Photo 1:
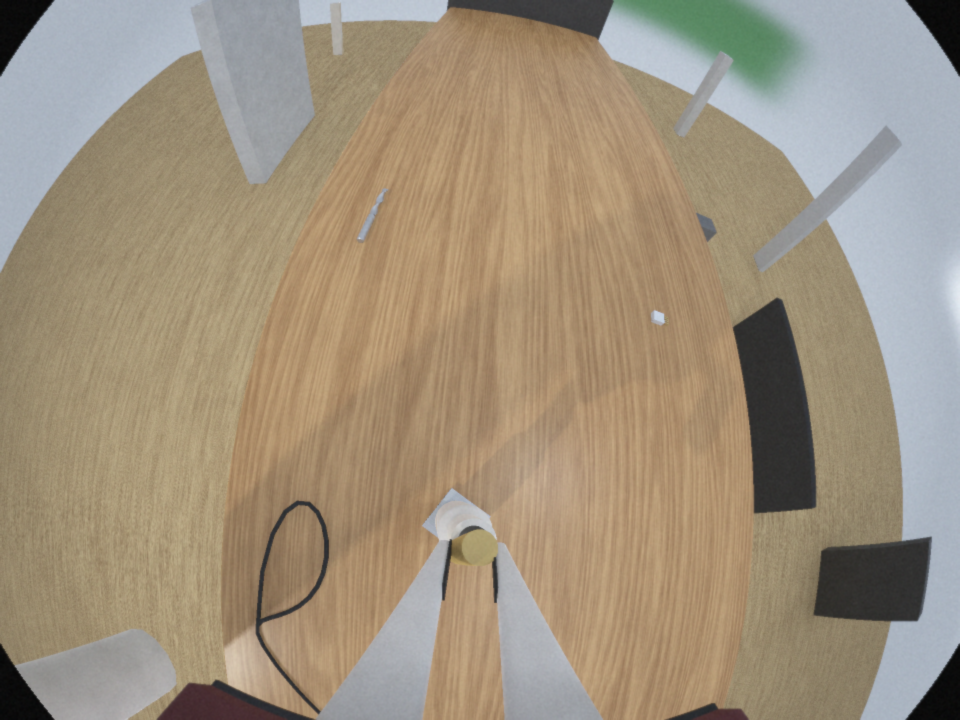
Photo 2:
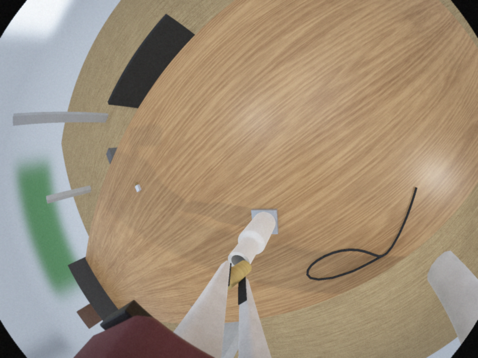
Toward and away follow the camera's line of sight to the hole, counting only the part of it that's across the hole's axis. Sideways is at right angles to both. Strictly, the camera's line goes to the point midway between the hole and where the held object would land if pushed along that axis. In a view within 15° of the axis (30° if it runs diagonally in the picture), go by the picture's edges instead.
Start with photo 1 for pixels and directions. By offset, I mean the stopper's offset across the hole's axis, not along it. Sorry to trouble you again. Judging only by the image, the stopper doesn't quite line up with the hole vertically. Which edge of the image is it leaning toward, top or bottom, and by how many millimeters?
Bottom, 4.7 mm

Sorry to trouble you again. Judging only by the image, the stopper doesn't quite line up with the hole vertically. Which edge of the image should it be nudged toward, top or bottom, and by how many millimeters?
Top, 4.7 mm

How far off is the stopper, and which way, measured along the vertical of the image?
4.7 mm toward the bottom

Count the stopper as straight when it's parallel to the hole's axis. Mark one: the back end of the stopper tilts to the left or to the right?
right

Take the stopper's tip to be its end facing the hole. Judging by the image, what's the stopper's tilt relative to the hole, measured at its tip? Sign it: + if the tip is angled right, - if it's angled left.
-11°

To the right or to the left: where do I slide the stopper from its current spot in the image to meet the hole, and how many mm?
To the right, 6.7 mm

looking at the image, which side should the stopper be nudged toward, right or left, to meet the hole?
right

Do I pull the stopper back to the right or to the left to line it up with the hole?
right

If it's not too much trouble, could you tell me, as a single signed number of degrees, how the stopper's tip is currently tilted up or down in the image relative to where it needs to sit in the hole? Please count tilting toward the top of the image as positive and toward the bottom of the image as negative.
-13°

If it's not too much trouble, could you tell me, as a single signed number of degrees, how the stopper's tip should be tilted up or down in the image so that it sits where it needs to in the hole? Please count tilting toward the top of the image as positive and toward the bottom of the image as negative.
+13°
